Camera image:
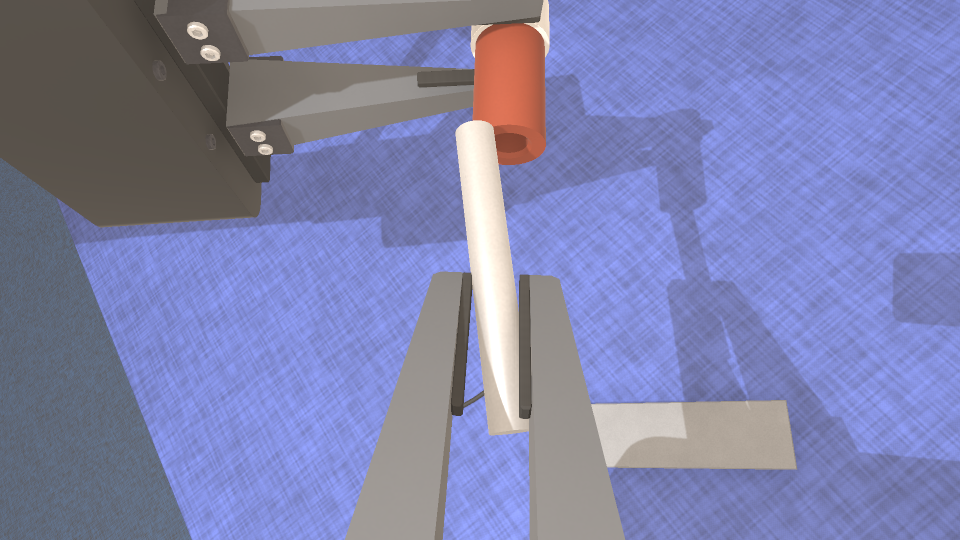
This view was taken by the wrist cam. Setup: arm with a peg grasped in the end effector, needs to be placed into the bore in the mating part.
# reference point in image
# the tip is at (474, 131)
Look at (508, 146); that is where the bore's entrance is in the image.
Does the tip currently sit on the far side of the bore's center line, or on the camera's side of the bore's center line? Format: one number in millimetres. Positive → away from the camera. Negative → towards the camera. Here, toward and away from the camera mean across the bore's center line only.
-11.6

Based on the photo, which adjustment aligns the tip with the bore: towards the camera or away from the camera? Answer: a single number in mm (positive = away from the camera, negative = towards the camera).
11.6

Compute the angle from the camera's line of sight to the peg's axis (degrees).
56.6°

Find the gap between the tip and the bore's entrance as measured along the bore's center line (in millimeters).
3.0 mm

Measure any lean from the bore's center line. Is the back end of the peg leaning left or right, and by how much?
Right, 7.9°

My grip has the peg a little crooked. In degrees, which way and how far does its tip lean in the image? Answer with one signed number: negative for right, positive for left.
7.9°

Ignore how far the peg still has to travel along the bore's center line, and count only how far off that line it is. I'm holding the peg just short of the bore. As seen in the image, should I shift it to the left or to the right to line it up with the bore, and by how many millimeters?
To the right, 9.7 mm

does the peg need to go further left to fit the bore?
no

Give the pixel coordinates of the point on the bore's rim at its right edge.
(527, 146)

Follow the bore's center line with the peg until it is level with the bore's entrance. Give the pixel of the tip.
(474, 122)

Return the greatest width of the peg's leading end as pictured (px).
38 px

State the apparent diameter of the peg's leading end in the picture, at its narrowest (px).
22 px

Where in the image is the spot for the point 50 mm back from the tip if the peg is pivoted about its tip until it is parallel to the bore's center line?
(468, 308)
